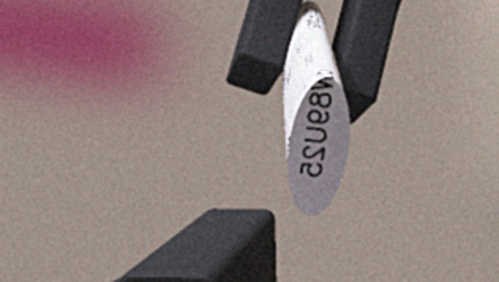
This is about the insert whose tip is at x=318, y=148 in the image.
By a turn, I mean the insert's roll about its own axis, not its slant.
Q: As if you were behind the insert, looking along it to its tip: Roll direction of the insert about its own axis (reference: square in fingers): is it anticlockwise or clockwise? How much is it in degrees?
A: Clockwise, 13°

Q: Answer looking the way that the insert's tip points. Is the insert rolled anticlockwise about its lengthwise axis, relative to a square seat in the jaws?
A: No

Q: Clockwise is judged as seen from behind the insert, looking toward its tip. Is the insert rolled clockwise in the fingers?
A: Yes

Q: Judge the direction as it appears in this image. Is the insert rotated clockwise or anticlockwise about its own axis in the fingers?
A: Anticlockwise
